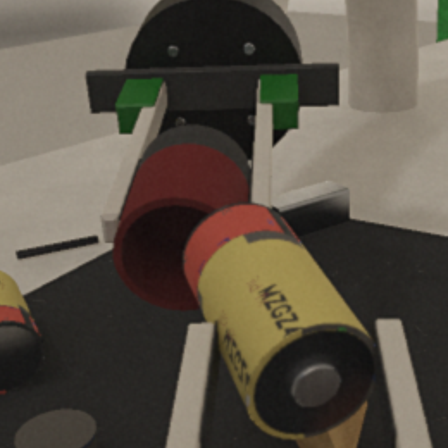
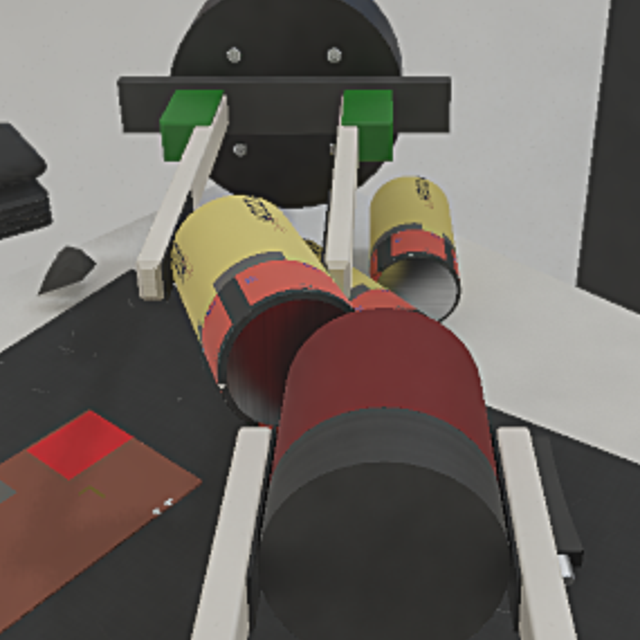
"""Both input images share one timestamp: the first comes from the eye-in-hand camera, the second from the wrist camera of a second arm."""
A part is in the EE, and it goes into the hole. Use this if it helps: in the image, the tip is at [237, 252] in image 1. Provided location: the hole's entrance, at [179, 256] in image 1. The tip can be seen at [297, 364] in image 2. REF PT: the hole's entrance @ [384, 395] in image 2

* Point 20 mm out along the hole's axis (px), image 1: [171, 294]
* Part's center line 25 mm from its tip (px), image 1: [264, 298]
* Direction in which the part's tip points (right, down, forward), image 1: [-0.32, -0.45, 0.84]
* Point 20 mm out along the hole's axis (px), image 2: [384, 349]
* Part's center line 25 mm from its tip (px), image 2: [268, 314]
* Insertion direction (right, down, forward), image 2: [0.00, 0.39, -0.92]
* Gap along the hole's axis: 0.54 cm
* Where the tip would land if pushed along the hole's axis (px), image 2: [295, 377]
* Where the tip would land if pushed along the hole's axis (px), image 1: [238, 242]
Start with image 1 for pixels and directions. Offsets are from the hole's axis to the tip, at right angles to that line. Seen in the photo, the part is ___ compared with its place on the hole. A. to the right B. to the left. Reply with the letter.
A
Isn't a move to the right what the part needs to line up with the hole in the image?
No
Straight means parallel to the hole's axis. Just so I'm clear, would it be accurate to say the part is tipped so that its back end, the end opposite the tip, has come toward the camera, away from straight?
Yes
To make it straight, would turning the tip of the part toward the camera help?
Yes
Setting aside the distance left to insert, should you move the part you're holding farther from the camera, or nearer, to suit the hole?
Farther
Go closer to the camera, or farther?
Farther.
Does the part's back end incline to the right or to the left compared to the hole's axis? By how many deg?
19 degrees right
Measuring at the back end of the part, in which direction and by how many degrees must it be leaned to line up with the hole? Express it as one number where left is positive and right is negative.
+19°
